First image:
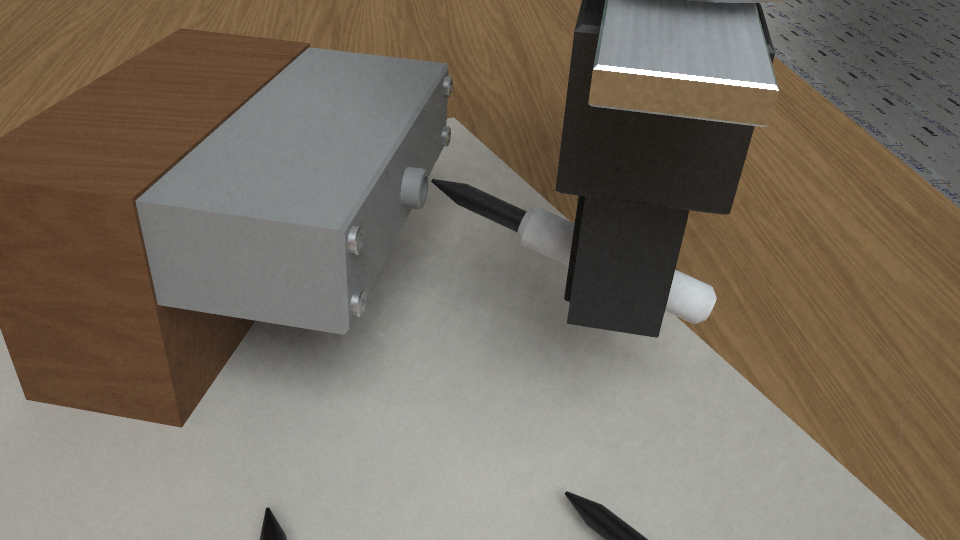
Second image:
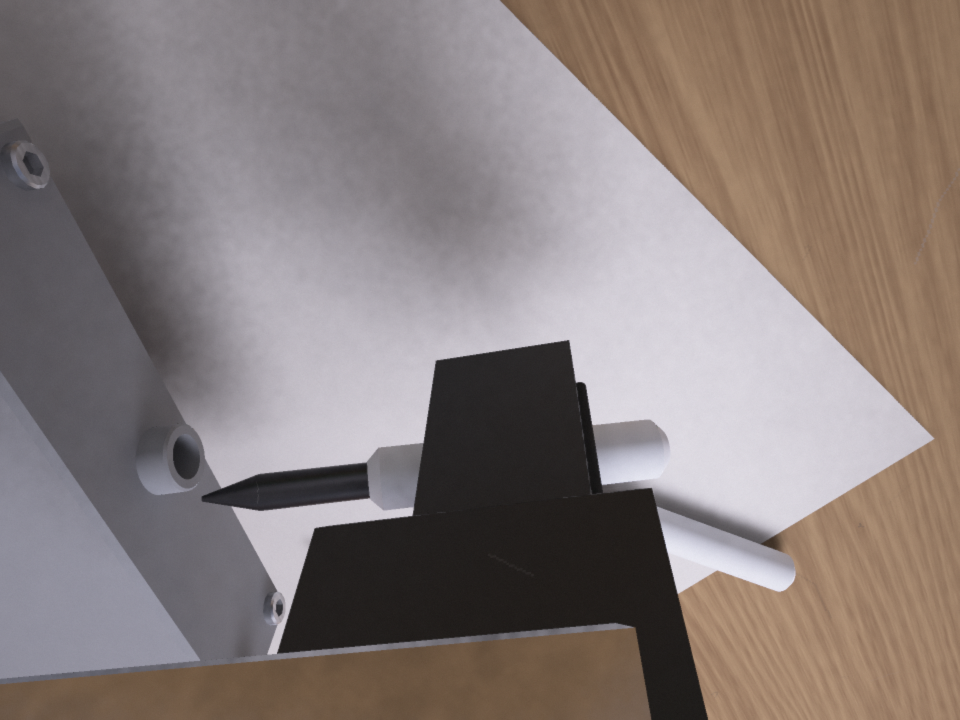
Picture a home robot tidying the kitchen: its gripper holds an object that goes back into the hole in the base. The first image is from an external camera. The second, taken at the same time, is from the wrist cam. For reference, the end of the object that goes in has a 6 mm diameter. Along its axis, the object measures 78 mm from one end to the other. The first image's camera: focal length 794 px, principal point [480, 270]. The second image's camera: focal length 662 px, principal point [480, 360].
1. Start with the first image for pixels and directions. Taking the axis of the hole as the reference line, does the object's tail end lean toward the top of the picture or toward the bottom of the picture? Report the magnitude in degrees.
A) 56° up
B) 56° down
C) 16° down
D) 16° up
C
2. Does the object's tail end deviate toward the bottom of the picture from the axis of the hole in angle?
Yes
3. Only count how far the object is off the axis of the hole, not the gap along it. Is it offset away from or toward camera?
Toward
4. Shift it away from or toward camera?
Away
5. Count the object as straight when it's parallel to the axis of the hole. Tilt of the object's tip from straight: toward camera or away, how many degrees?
Away, 4°
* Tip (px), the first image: [432, 180]
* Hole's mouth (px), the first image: [424, 189]
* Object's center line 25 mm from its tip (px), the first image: [518, 220]
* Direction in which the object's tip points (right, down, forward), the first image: [-0.89, -0.42, 0.16]
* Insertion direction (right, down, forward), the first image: [-0.98, -0.14, 0.12]
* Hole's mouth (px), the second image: [186, 456]
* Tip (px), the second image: [202, 498]
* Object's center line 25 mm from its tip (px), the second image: [360, 481]
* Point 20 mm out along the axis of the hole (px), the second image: [301, 440]
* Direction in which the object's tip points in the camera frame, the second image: [-0.99, 0.09, -0.14]
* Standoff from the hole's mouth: 3.1 mm
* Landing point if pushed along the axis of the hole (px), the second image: [184, 501]
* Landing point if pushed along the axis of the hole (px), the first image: [420, 178]
